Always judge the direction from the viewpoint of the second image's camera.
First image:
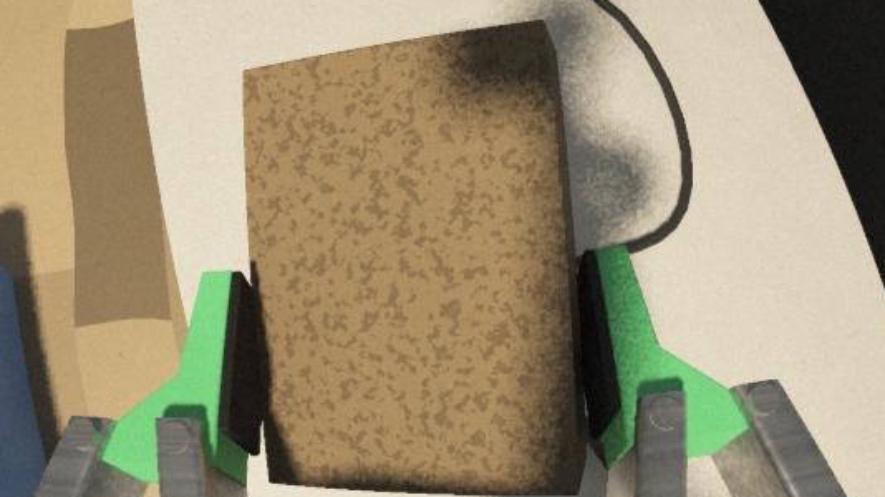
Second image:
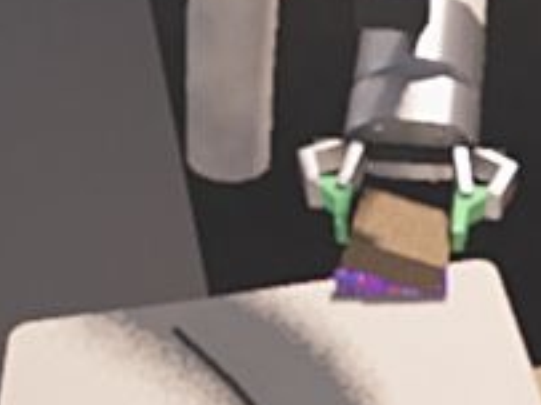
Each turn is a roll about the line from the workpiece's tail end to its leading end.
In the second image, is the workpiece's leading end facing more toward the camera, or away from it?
toward
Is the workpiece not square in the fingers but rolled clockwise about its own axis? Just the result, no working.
yes
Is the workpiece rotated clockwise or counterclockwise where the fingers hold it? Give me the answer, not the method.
clockwise
